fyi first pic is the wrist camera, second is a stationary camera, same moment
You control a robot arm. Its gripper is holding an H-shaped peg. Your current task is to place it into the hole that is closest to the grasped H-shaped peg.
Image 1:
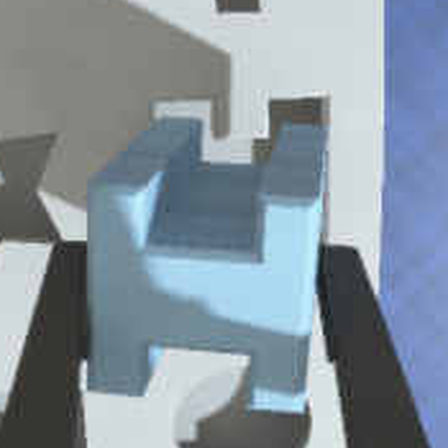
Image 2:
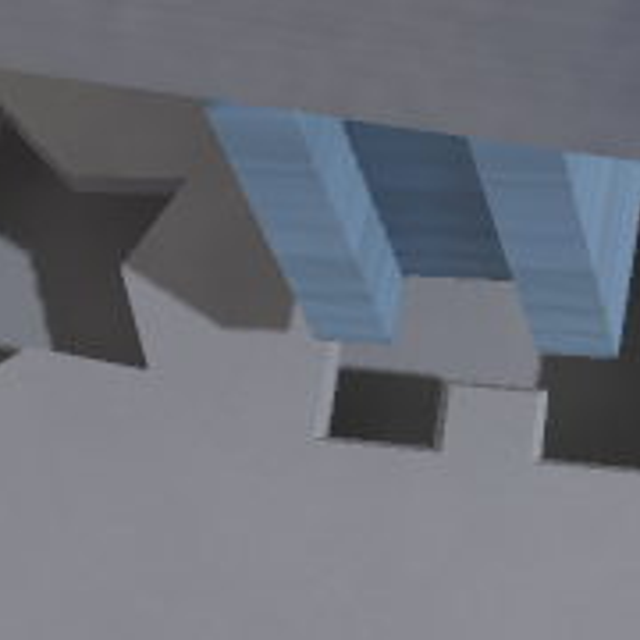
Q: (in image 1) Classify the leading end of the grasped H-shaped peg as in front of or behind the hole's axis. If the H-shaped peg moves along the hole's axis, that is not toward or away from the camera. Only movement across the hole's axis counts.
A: in front

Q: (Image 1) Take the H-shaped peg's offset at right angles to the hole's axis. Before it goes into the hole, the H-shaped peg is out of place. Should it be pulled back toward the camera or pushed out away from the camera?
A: Pushed out

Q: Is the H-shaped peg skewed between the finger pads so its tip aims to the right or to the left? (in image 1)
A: right

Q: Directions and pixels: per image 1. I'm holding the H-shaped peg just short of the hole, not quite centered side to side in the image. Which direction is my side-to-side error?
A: Leftward.

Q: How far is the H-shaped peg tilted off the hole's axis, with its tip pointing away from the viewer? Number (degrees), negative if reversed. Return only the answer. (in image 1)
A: 5

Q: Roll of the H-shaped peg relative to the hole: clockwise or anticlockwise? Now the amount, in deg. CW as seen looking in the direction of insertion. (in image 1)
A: 3° clockwise

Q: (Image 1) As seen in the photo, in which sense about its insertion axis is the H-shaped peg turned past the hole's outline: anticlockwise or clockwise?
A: clockwise

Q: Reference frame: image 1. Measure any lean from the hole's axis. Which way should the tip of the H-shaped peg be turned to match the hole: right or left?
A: Left

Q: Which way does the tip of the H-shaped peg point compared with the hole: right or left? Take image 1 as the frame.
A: Right
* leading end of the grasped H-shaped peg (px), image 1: [240, 200]
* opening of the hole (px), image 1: [241, 183]
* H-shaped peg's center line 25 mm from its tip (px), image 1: [224, 239]
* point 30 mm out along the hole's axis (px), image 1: [256, 228]
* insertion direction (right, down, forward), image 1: [0.00, -0.30, 0.95]
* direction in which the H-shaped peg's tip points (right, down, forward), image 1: [0.19, -0.27, 0.94]
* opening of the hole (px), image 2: [504, 305]
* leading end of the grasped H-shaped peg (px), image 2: [492, 224]
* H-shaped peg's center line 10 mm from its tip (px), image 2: [473, 168]
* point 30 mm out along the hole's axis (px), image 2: [508, 156]
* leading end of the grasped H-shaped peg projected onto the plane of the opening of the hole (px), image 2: [490, 297]
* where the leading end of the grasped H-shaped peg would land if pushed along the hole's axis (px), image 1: [233, 179]

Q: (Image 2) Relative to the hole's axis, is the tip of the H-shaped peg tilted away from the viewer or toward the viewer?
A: toward
